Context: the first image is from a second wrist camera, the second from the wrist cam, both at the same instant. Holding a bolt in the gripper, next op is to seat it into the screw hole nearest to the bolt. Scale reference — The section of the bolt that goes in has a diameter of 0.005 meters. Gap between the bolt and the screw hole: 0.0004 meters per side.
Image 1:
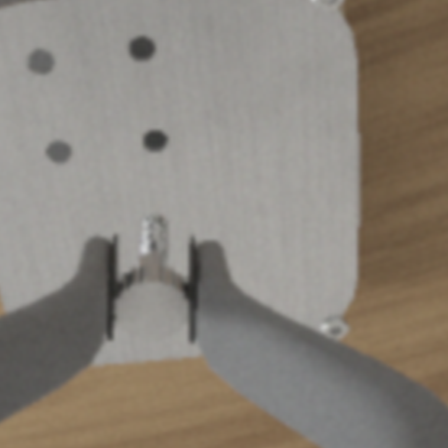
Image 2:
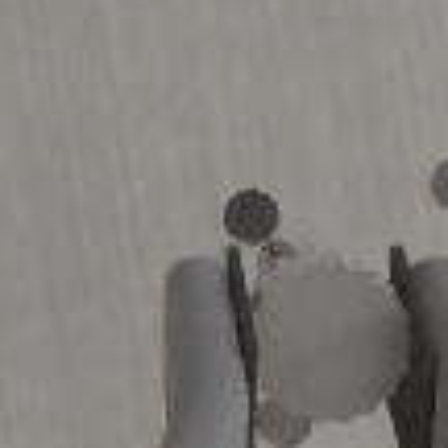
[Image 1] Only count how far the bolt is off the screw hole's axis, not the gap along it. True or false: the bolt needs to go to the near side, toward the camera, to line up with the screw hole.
True

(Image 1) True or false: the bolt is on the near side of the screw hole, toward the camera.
False

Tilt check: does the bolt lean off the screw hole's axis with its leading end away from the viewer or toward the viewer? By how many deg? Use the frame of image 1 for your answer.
0°
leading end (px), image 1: x=154, y=223
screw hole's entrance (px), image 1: x=155, y=141
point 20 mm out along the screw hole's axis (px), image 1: x=154, y=188
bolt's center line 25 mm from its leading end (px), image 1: x=152, y=309
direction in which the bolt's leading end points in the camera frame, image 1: [0.02, -0.51, 0.86]
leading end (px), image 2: x=286, y=261
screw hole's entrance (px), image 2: x=251, y=217
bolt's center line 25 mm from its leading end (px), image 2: x=328, y=340
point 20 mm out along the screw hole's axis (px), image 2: x=274, y=262
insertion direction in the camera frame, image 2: [0.00, -0.05, 1.00]
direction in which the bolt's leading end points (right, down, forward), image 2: [0.00, -0.05, 1.00]
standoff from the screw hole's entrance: 29 mm
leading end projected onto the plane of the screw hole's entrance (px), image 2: x=250, y=196
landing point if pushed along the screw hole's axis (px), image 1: x=155, y=150
